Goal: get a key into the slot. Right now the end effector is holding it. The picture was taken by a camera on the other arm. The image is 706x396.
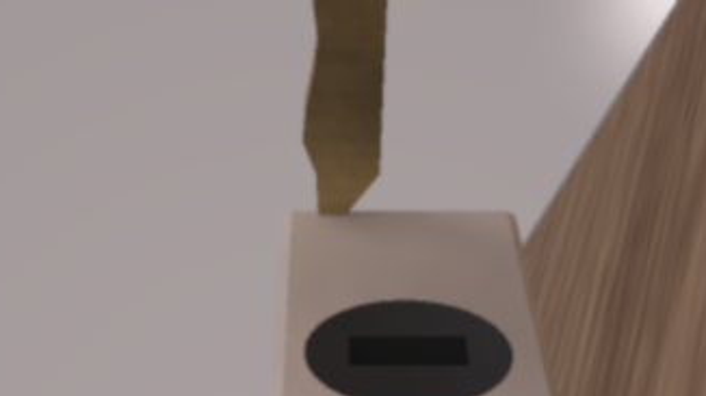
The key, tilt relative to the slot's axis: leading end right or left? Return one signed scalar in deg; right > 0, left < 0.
-1

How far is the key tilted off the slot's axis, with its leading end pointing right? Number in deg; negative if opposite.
-1

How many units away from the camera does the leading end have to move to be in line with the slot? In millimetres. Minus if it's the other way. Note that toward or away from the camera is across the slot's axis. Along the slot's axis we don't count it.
-19.3

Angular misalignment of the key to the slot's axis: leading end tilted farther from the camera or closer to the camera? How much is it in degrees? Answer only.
0 deg
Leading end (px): (331, 206)
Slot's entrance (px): (408, 351)
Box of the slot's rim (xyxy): [348, 337, 469, 366]
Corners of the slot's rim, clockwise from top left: (348, 337), (465, 337), (469, 366), (349, 366)
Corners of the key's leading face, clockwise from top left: (317, 198), (345, 198), (345, 215), (318, 215)
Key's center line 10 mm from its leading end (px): (334, 63)

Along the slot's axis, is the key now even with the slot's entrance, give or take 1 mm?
Yes
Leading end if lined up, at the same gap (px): (408, 349)
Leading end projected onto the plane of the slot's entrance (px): (331, 209)
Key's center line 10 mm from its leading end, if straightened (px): (331, 63)
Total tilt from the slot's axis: 1 deg
